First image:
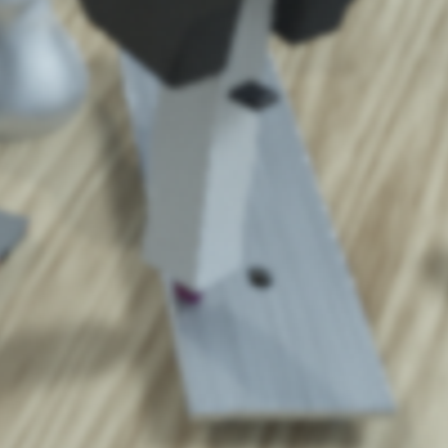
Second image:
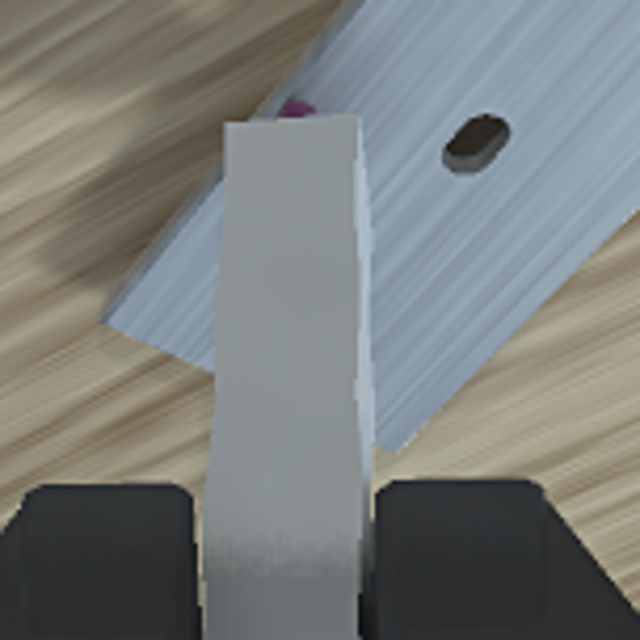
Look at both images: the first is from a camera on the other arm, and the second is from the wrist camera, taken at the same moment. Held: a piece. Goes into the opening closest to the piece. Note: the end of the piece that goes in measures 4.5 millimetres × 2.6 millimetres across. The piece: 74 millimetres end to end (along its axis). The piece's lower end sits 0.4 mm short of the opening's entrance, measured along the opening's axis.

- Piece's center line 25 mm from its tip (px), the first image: (205, 117)
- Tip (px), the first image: (187, 295)
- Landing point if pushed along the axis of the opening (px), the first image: (186, 298)
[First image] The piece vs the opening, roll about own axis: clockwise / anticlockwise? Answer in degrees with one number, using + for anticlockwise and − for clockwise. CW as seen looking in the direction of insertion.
+39
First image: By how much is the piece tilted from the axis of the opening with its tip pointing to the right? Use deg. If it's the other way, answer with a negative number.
+2
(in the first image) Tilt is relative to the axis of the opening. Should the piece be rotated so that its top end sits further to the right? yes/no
yes
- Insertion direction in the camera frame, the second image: [-0.02, -0.72, 0.70]
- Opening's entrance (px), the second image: (475, 145)
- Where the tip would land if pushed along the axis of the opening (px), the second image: (301, 125)
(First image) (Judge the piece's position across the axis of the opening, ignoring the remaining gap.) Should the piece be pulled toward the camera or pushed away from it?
pushed
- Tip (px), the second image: (301, 129)
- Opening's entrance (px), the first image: (259, 277)
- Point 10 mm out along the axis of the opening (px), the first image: (271, 210)
